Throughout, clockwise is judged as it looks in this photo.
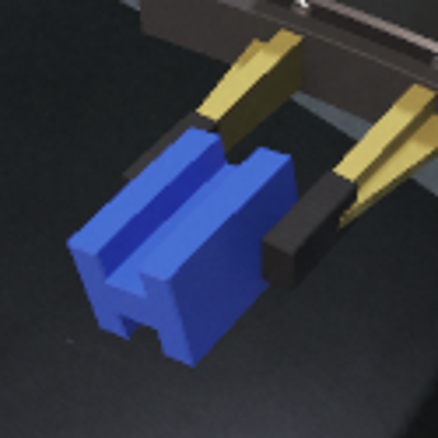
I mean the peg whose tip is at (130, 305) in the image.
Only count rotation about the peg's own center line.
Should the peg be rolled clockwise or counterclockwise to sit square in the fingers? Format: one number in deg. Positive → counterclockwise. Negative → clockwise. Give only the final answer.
-10
